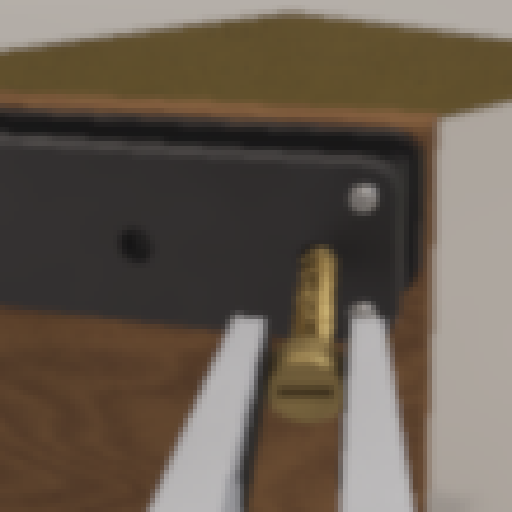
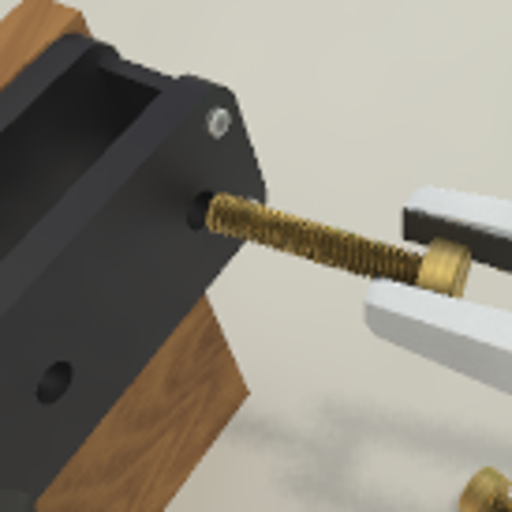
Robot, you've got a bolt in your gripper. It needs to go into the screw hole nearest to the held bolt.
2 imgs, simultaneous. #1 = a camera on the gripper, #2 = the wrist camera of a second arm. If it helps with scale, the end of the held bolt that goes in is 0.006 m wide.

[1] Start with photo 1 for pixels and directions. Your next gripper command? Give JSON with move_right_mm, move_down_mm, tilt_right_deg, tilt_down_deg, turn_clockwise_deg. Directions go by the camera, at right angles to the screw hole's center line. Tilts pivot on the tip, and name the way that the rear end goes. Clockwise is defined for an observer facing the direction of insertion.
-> {"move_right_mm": -0.9, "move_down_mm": -0.1, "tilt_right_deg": -11, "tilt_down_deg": -8, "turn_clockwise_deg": 0}
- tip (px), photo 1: (319, 265)
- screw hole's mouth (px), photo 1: (317, 261)
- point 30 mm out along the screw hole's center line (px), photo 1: (267, 326)
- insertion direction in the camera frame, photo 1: [0.19, -0.22, 0.96]
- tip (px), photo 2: (214, 210)
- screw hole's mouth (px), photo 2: (201, 210)
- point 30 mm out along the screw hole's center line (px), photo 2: (369, 283)
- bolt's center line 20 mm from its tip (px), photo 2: (338, 248)
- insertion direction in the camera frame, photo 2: [-0.84, -0.32, 0.45]
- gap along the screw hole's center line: 1.8 mm
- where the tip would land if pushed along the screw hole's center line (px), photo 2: (205, 206)
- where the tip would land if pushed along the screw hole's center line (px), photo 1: (322, 261)
